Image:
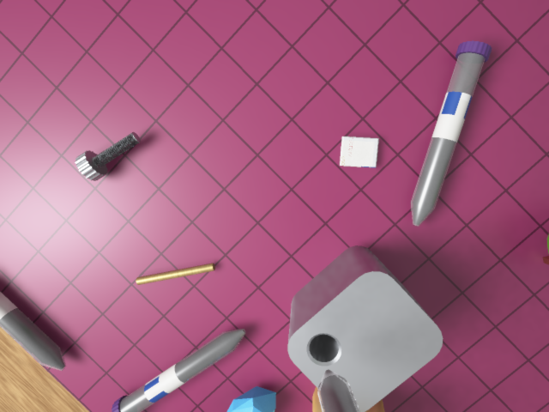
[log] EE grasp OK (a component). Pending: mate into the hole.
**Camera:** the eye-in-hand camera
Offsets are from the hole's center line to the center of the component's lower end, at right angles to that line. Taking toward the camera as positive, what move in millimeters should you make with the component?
1 mm
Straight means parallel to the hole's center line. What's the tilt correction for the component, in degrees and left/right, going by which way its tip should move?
7° right
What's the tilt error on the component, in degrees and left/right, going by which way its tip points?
7° left
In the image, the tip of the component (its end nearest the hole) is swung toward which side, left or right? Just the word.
left
